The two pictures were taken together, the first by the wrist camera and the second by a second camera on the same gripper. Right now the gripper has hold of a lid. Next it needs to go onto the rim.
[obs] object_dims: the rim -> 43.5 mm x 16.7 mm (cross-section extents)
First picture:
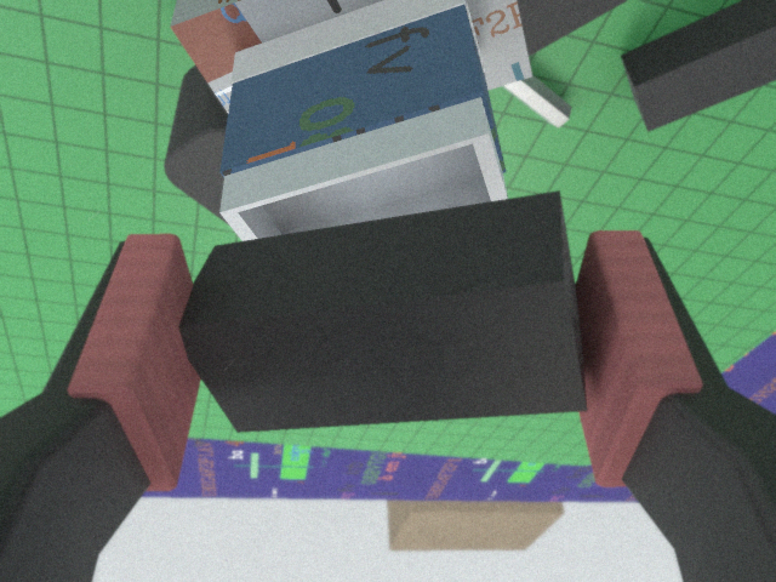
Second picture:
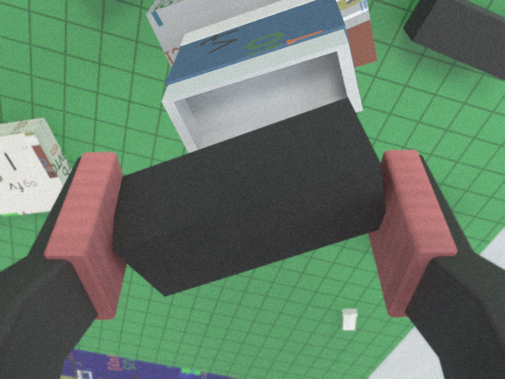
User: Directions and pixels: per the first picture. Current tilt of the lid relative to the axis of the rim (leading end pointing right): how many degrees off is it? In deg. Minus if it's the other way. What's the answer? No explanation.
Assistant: 12

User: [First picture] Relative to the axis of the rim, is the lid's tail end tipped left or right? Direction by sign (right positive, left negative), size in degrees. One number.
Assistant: -12

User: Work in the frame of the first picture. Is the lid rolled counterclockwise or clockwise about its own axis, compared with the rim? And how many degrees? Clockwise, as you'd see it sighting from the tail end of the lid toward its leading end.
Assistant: 1 degree clockwise

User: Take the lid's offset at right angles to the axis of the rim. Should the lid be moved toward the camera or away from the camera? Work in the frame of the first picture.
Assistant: away from the camera

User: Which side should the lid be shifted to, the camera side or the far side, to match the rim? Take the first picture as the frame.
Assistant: The far side, 5.2 mm.

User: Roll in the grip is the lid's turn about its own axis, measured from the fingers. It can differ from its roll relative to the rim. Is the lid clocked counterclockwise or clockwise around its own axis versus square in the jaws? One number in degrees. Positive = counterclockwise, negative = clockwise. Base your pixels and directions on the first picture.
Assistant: 17

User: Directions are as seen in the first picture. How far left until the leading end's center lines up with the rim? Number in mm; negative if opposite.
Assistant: 3.6

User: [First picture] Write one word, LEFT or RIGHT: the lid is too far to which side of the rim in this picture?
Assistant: RIGHT

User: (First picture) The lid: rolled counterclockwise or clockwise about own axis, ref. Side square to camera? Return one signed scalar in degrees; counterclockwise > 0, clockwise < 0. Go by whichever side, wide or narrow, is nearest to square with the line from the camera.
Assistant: 27

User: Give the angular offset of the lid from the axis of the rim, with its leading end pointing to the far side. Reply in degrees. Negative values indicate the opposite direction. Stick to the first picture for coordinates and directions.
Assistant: 12

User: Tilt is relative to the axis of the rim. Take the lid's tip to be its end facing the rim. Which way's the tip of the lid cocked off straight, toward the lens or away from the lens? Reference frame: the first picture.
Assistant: Away
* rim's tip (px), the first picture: (367, 210)
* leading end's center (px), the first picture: (395, 278)
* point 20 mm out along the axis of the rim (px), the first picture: (371, 312)
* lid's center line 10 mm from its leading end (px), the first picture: (383, 328)
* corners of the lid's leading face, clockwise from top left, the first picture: (215, 244), (559, 189), (580, 313), (272, 345)
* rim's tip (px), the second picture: (262, 105)
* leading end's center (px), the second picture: (243, 170)
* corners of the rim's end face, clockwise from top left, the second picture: (161, 101), (348, 42), (362, 110), (190, 157)
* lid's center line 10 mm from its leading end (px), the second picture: (251, 208)
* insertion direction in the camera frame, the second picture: [0.03, -0.63, 0.78]
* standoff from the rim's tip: 18.1 mm
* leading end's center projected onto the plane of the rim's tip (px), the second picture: (247, 125)
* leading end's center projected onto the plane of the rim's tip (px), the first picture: (388, 186)
